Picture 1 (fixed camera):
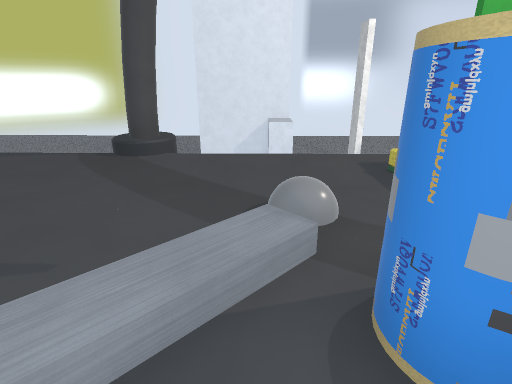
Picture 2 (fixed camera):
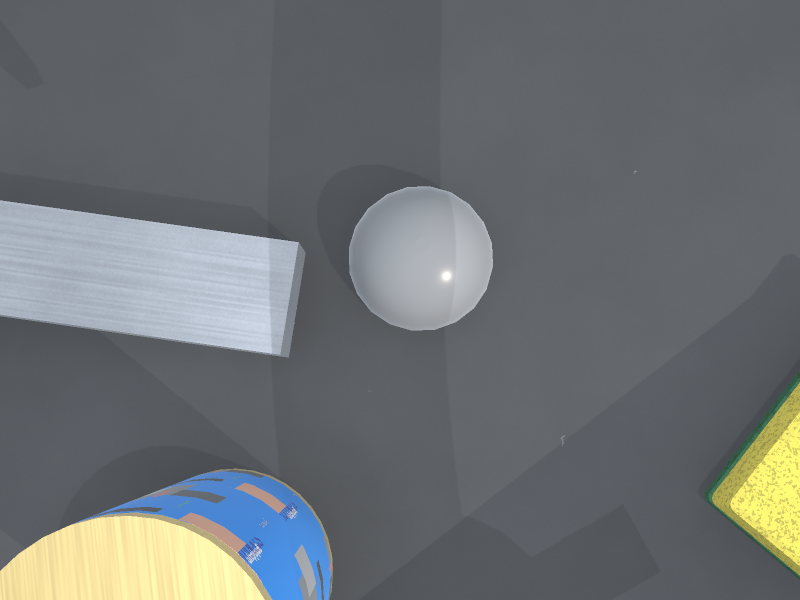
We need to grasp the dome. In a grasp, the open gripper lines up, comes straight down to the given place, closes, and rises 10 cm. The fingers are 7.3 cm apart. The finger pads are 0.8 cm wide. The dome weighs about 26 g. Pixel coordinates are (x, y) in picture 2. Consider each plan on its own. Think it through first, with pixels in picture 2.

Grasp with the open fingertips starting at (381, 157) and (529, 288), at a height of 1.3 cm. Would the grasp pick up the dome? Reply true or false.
Way in: clear.
The fingers overlap it by 1.1 cm from their tips.
They meet a corner or a slope.
That's too steep for friction to hold.
Answer: false

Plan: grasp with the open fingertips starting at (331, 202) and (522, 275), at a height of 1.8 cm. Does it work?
Way in: clear.
The fingers overlap it by 0.9 cm from their tips.
They meet a corner or a slope.
That's too steep for friction to hold.
Answer: No
